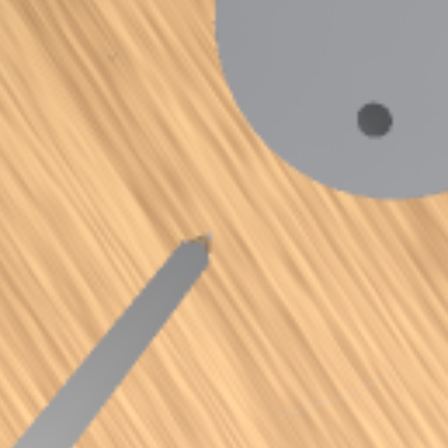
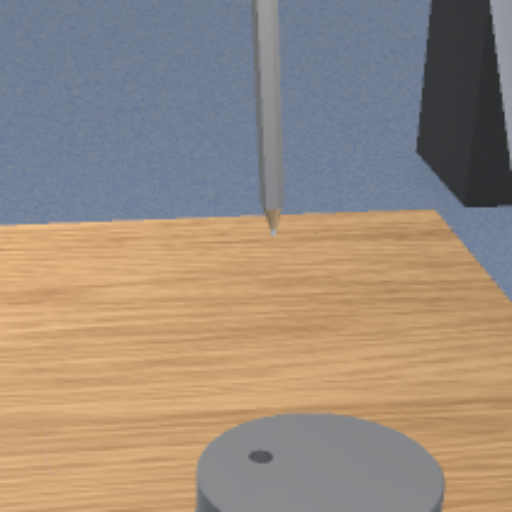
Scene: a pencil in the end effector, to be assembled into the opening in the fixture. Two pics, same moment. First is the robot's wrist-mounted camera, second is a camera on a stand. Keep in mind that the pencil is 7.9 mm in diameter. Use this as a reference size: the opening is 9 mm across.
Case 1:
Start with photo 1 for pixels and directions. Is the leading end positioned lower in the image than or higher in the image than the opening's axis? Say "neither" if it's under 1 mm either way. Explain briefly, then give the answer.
Leading end at (209, 234), opening at (374, 120)
Gap along the axis ≈ 83.8 mm
Pushed straight in, it lands at (370, 118)
Its miss has a component of 0.8 px toward the top of the picture
Scale that way ≈ 3.83 px/mm
Offset = 0.8 / 3.83 = 0.2 mm
Answer: neither

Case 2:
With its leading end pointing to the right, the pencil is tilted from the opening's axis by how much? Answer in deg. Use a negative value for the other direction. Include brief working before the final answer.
Leading end at (209, 234)
50 mm back along its center line: (125, 342)
If it were straight, that would be at (71, 334)
The difference has a component of 53.3 px to the right
At about 5.22 px/mm, that's 53.3 / 5.22 = 10.2 mm
Its back end leans asin(10.2 / 50) = 12° that way, so its leading end points to the left
Answer: -12
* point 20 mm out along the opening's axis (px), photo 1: (342, 144)
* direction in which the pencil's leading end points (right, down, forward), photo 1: [0.44, -0.41, 0.80]
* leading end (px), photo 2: (273, 236)
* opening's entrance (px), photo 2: (261, 456)
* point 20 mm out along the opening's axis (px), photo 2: (263, 407)
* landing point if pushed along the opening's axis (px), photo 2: (263, 455)

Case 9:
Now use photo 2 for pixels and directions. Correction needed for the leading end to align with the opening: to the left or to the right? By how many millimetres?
left, 0.8 mm
